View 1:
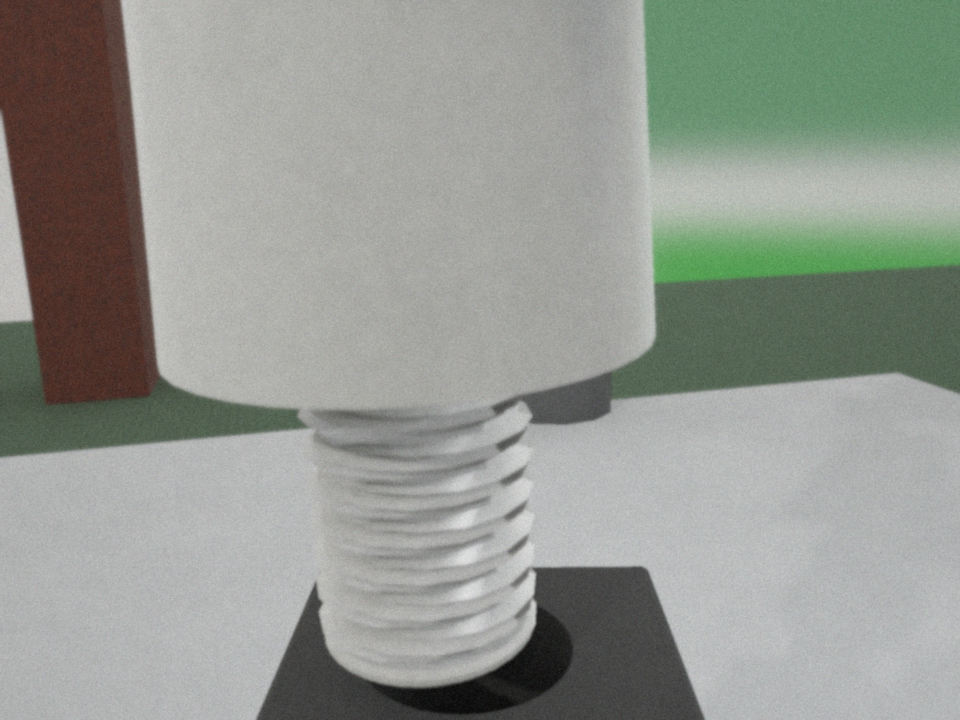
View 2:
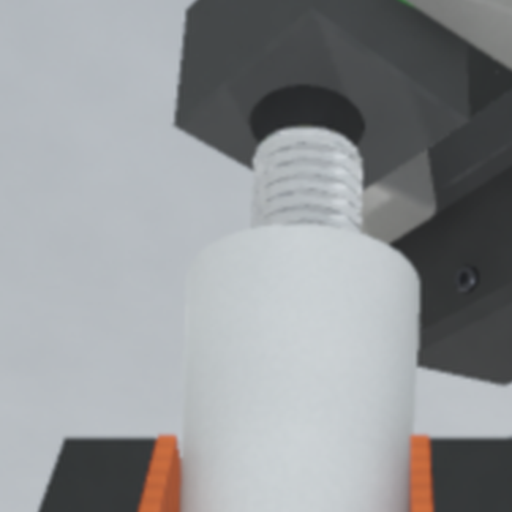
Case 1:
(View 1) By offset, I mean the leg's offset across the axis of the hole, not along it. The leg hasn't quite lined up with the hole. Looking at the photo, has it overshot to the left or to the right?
It has overshot to the left.
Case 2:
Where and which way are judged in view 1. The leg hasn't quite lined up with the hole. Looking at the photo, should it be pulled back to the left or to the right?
It should be pulled back to the right.
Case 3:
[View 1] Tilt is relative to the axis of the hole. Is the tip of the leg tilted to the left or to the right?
The tip is tilted to the right.
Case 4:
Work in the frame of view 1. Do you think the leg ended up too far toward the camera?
Yes
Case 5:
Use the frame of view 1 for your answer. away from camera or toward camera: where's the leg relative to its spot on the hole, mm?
toward camera, 2.3 mm
